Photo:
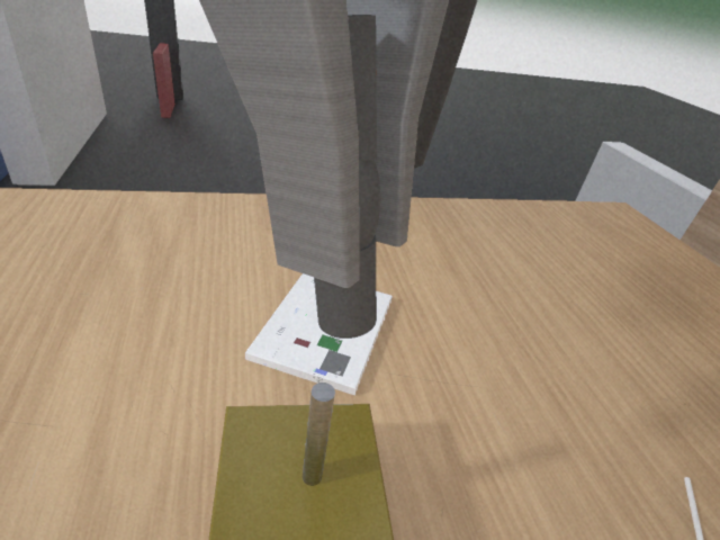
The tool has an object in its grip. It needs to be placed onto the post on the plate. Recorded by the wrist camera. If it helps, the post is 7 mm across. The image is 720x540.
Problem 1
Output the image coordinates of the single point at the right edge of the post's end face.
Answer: (335, 393)

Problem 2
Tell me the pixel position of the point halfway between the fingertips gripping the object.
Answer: (345, 251)

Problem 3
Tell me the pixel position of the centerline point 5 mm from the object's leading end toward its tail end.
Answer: (346, 304)

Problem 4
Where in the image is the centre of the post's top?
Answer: (323, 391)

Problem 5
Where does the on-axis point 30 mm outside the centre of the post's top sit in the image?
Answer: (333, 314)

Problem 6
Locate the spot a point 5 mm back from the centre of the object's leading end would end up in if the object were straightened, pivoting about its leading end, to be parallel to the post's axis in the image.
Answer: (349, 305)

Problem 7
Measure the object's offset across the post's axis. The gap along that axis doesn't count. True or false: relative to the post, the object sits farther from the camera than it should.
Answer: False

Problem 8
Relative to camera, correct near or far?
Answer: Far

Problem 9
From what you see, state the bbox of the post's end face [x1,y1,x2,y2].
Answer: [311, 382, 335, 401]

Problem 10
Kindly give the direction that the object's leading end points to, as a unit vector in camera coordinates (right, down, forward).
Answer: [0.03, 0.85, 0.53]

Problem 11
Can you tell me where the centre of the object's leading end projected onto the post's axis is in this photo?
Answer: (333, 316)

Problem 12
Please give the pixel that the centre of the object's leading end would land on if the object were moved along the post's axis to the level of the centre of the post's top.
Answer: (335, 395)

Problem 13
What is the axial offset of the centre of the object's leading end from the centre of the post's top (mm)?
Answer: 29 mm

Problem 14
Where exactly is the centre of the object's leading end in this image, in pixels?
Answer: (347, 320)

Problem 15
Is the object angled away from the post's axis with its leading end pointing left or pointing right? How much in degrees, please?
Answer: right, 9°

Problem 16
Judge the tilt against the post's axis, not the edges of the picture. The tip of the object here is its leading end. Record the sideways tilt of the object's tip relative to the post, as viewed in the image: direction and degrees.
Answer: Right, 9°

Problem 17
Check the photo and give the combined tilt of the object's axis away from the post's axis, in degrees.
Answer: 10°
